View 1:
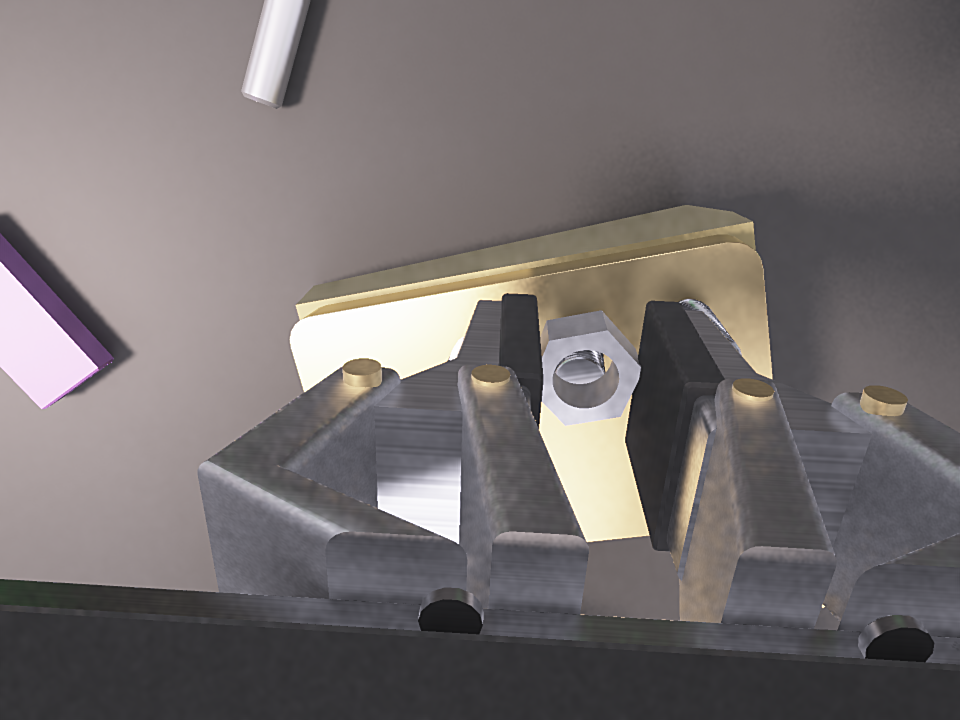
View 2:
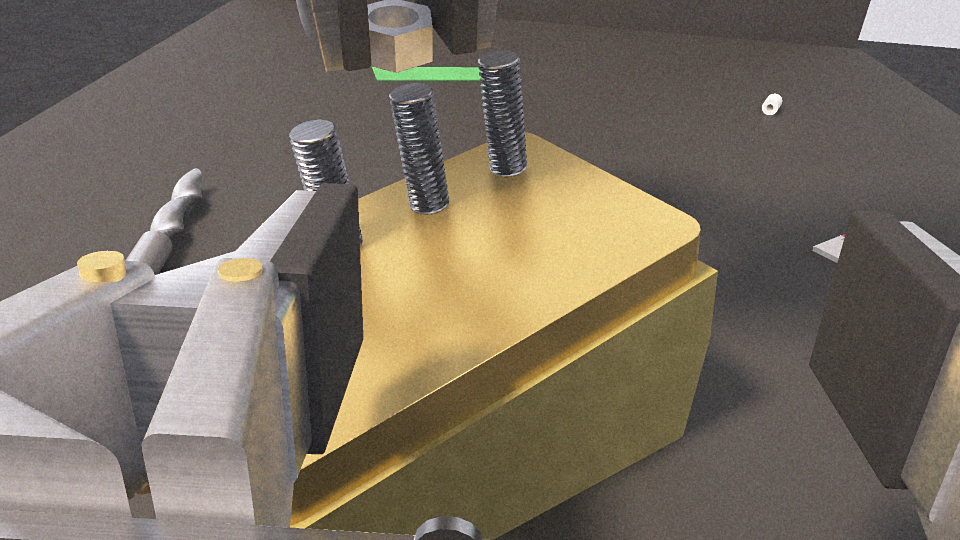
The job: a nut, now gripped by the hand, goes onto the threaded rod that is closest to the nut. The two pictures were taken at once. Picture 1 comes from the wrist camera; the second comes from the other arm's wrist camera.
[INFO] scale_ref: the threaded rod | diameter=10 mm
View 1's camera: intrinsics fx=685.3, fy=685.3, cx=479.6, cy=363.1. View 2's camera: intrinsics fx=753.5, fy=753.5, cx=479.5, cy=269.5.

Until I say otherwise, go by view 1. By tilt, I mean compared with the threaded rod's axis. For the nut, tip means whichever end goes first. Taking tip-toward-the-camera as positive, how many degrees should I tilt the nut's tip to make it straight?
-9 degrees

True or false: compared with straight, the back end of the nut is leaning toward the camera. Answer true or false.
false

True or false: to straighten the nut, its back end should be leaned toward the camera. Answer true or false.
true

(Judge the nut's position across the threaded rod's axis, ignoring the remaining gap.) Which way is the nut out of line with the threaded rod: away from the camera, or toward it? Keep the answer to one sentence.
It is out of line toward the camera.

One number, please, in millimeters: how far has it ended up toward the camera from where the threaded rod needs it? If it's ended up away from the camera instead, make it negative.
+7.1 mm

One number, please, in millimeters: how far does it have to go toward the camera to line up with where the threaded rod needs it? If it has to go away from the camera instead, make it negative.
-7.1 mm

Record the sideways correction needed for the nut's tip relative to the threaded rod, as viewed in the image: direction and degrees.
Right, 4°
